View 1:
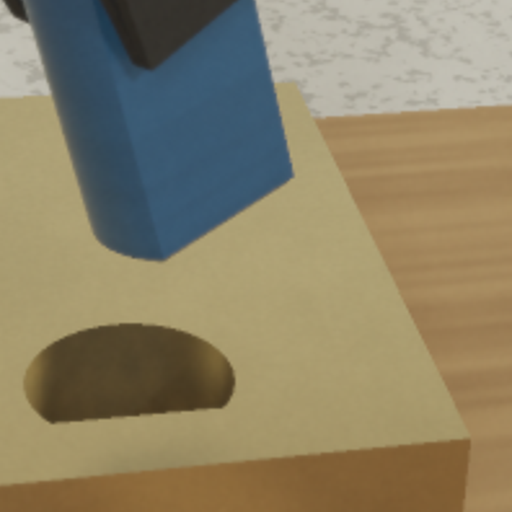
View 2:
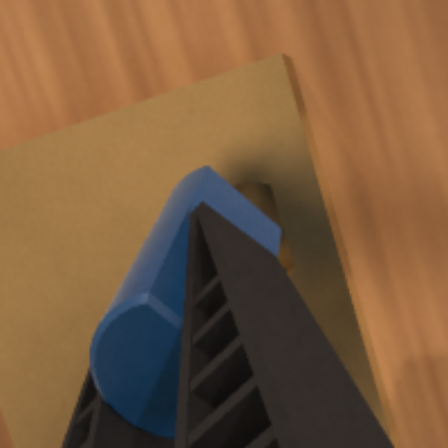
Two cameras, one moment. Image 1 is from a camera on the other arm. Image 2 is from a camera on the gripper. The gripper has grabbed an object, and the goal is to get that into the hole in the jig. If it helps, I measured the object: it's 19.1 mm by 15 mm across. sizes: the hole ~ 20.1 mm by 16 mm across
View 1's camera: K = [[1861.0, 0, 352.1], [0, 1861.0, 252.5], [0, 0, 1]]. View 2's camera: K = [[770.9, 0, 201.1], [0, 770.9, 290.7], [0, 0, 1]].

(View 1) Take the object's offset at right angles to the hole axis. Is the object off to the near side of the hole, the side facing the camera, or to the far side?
far

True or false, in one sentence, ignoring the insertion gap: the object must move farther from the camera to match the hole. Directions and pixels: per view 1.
False, it must not move farther from the camera.

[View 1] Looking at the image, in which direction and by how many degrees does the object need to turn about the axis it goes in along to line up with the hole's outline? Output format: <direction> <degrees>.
clockwise 30

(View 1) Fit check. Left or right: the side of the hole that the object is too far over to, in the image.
Right

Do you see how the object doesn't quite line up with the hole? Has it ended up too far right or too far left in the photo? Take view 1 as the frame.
It's ended up too far right.

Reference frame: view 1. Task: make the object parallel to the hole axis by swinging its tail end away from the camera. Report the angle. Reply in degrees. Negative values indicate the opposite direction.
2

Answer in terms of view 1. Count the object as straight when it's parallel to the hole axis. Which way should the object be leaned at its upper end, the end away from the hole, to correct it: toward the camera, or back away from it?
Back away from it

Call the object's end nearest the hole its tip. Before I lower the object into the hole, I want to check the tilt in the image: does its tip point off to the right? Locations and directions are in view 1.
Yes

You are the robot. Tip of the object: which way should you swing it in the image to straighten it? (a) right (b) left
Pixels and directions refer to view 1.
b

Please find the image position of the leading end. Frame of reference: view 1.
x=194, y=206

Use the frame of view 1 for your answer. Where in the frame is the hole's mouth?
x=130, y=380

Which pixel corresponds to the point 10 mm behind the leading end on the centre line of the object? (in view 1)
x=170, y=112

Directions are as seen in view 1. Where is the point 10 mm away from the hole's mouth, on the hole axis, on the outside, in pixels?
x=129, y=290

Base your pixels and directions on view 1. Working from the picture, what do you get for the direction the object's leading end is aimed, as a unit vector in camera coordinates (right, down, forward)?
[0.17, 0.82, 0.55]

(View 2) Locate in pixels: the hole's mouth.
x=252, y=236

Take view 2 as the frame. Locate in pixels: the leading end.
x=223, y=219

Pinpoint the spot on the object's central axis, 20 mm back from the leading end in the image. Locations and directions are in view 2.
x=206, y=270

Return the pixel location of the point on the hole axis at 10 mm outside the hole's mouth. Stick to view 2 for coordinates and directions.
x=243, y=245

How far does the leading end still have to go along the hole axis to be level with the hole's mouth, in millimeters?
18.4 mm

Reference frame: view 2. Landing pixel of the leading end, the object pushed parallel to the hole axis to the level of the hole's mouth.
x=243, y=205

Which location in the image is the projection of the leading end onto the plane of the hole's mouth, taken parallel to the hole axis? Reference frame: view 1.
x=192, y=374
